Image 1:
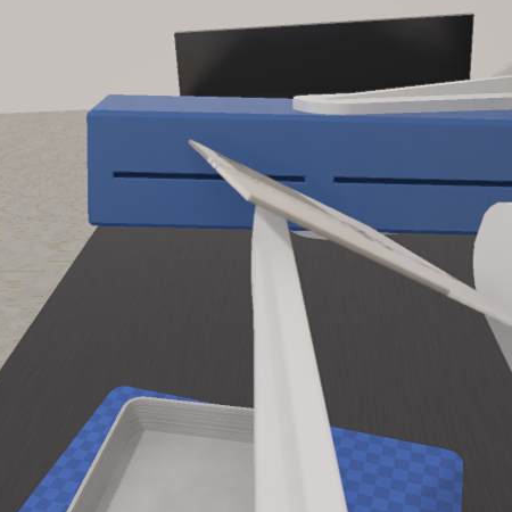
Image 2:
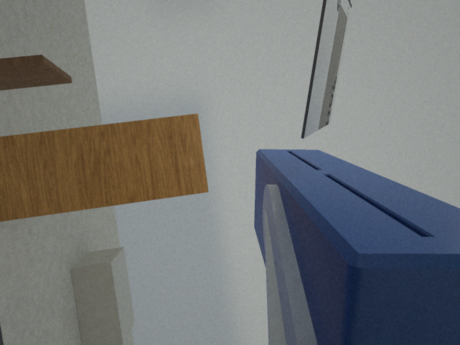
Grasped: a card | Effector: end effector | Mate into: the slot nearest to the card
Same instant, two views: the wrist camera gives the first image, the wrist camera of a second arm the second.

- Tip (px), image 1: (280, 185)
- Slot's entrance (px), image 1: (209, 177)
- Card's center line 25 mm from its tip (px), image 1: (304, 201)
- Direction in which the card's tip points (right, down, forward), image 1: [-0.10, -0.15, 0.98]
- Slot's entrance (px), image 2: (301, 158)
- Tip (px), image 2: (318, 129)
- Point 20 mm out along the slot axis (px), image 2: (303, 110)
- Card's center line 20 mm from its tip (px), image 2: (328, 72)
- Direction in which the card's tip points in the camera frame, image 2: [-0.10, 0.96, 0.28]
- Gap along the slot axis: 13.3 mm
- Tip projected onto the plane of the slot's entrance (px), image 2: (316, 165)
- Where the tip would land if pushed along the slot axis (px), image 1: (274, 174)

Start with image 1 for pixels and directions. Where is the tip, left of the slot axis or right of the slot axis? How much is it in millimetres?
18.3 mm right

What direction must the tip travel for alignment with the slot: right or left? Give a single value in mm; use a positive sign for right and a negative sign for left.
-18.3

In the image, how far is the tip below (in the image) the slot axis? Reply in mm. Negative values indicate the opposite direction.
-1.0

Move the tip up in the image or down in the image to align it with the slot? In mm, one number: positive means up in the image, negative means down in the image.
-1.0

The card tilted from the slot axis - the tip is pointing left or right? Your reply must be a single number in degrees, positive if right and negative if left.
-6

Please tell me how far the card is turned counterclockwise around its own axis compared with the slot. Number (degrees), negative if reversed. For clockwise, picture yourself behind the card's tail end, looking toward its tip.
-25

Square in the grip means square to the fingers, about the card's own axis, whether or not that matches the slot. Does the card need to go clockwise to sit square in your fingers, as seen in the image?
No

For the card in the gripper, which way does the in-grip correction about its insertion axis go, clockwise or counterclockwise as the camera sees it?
counterclockwise

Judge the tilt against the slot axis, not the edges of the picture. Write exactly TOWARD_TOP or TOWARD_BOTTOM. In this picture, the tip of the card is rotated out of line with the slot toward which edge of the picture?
TOWARD_BOTTOM

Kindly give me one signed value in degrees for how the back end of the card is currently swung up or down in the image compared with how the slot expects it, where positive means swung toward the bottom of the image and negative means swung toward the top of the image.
-5°
